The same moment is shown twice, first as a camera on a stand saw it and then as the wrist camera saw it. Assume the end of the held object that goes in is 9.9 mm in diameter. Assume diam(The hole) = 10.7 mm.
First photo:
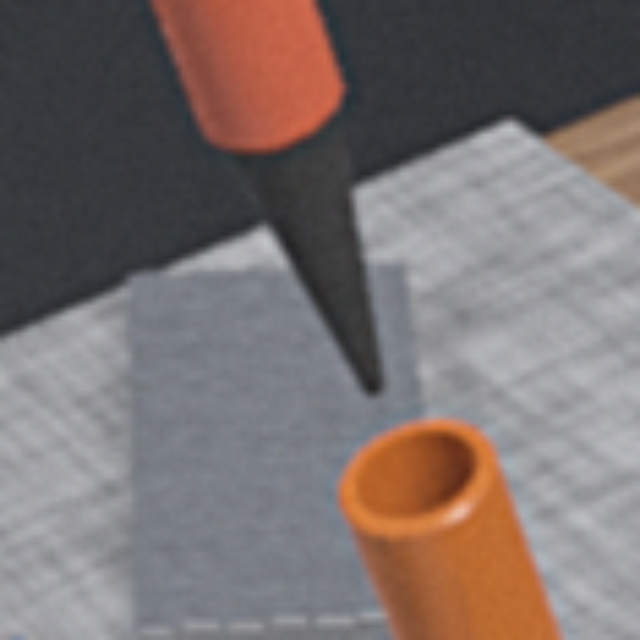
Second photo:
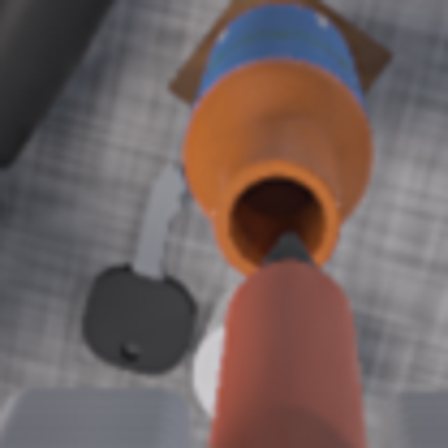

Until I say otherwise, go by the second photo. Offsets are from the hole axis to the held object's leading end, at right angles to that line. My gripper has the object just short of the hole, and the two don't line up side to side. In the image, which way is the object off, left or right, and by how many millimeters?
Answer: Right, 1.3 mm

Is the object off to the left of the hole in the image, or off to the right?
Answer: It's off to the right.

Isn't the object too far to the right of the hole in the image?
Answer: Yes
